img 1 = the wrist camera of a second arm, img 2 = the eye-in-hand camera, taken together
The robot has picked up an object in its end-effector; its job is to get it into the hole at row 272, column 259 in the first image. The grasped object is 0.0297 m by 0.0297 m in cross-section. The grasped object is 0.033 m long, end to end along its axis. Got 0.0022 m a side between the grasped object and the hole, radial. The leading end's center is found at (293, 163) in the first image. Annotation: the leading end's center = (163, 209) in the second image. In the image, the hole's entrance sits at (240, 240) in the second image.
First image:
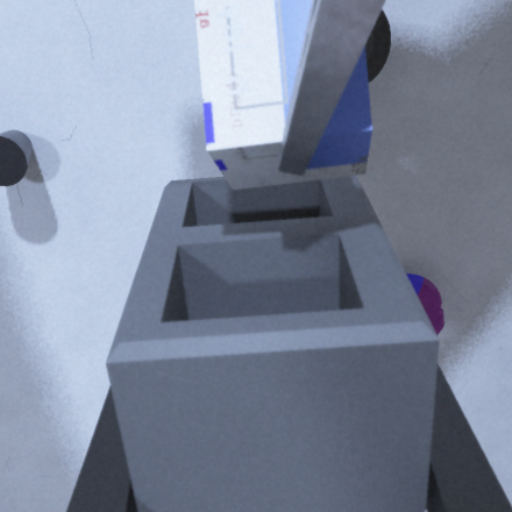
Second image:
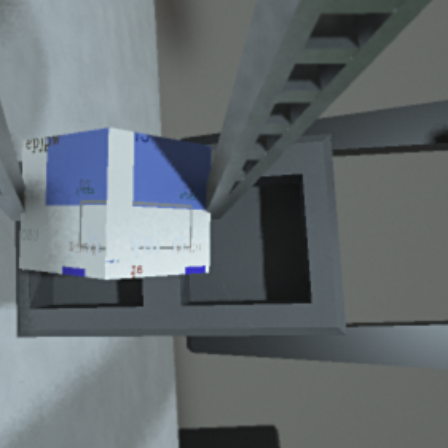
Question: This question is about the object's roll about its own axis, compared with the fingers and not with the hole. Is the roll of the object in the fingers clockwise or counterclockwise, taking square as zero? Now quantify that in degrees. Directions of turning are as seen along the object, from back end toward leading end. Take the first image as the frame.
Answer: Clockwise, 3 deg

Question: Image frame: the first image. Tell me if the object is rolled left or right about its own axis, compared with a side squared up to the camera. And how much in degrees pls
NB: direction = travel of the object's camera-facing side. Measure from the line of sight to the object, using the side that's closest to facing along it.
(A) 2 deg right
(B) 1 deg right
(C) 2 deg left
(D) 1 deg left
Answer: C

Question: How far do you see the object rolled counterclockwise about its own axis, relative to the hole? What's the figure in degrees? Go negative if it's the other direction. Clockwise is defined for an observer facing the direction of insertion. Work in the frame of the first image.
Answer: -6

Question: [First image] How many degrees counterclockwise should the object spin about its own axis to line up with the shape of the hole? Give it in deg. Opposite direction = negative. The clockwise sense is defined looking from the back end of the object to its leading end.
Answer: +6

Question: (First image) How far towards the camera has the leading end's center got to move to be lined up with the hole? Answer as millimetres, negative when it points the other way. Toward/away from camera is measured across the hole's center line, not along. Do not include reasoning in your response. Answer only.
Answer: +18.2

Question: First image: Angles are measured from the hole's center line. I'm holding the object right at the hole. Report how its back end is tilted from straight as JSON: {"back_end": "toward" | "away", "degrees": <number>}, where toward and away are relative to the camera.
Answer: {"back_end": "away", "degrees": 32}

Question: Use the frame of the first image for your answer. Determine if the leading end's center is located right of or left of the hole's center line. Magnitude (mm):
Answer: Right, 7.8 mm
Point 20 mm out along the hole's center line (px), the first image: (252, 168)
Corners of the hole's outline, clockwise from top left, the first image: (177, 245), (338, 233), (364, 308), (160, 322)
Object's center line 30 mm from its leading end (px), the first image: (281, 16)
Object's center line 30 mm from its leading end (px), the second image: (69, 204)
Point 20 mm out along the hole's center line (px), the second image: (236, 237)
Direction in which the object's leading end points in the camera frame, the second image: [0.72, 0.04, 0.69]
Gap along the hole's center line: 15.1 mm
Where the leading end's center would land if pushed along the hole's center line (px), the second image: (173, 214)
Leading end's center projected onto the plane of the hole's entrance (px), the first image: (296, 234)
